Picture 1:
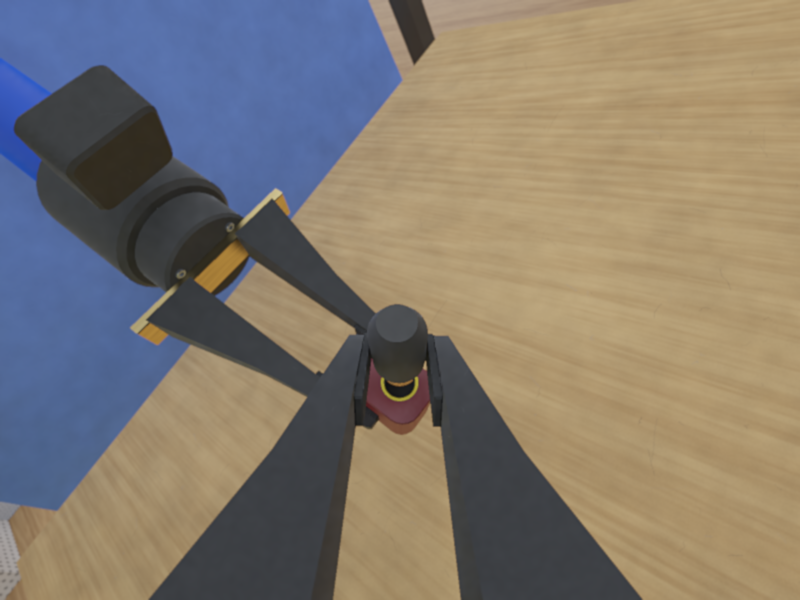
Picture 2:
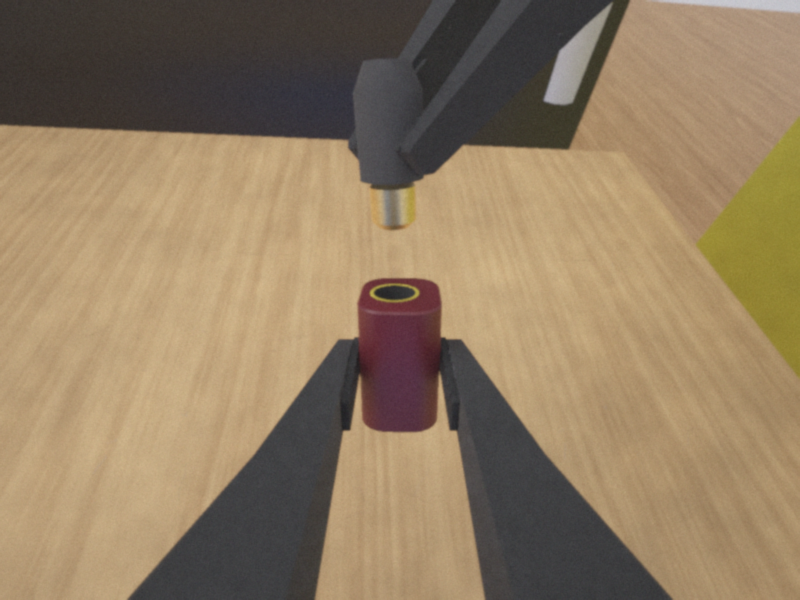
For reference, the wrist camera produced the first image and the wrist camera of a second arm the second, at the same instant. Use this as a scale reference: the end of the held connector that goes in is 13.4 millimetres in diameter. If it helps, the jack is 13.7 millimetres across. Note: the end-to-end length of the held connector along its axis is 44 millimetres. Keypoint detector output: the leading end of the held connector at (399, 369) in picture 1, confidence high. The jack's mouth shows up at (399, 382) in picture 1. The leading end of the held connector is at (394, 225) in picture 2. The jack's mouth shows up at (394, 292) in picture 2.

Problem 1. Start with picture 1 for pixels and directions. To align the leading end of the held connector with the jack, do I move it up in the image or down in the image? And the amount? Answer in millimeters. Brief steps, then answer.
Tip at (399, 369), jack at (399, 382)
Gap along the axis ≈ 21.7 mm
Pushed straight in, it lands at (399, 382)
Its miss has a component of 0.1 px down in the image
Scale that way ≈ 2.33 px/mm
Offset = 0.1 / 2.33 = 0.0 mm
Answer: 0.0 mm

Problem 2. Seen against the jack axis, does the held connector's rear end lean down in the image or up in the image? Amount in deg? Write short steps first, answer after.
Tip at (399, 369)
30 mm back along its center line: (397, 340)
If it were straight, that would be at (400, 346)
The difference has a component of 6.3 px up in the image
At about 3.05 px/mm, that's 6.3 / 3.05 = 2.1 mm
Its rear end leans asin(2.1 / 30) = 4° that way, so its tip points down in the image
Answer: Up, 4 degrees

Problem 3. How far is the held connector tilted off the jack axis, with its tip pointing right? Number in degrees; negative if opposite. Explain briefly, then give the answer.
Tip at (399, 369)
30 mm back along its center line: (397, 340)
If it were straight, that would be at (400, 346)
The difference has a component of 2.3 px left
At about 3.18 px/mm, that's 2.3 / 3.18 = 0.7 mm
Its rear end leans asin(0.7 / 30) = 1° that way, so its tip points right
Answer: 1
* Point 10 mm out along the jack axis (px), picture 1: (399, 376)
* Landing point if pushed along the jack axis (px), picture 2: (394, 292)

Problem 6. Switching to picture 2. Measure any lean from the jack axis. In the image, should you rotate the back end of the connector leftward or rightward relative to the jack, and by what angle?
Rightward, 2°

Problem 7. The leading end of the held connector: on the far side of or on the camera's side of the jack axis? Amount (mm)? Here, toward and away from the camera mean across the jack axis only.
0.0 mm
